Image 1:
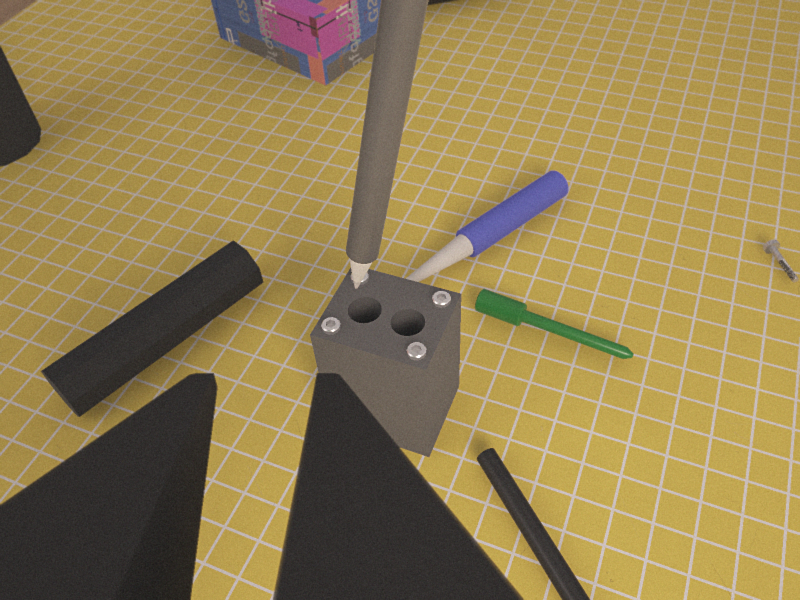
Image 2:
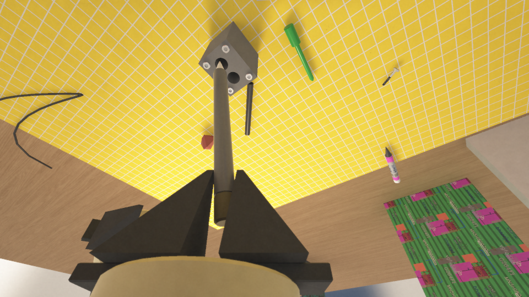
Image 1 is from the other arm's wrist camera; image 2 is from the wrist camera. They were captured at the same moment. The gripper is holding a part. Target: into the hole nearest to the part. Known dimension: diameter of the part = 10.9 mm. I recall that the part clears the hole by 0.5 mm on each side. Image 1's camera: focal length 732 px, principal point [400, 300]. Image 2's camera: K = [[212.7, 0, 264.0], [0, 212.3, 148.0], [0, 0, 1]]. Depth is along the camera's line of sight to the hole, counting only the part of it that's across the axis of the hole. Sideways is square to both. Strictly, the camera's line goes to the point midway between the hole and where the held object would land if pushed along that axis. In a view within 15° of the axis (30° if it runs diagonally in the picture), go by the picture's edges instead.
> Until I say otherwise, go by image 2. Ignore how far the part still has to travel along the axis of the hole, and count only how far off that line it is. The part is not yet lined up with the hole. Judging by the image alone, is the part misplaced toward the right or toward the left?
Toward the left

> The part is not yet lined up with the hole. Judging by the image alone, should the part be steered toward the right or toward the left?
Toward the right

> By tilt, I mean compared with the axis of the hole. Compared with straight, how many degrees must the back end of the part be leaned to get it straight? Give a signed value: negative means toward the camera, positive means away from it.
-3°

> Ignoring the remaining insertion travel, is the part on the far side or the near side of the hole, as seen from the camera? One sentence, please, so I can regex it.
It is on the near side.

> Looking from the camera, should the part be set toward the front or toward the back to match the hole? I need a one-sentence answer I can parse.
It should be set toward the back.

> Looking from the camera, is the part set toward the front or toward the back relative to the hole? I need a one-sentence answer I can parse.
It is set toward the front.

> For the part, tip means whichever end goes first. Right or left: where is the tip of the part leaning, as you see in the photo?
left

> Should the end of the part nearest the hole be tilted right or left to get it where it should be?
right

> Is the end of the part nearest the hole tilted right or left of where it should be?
left
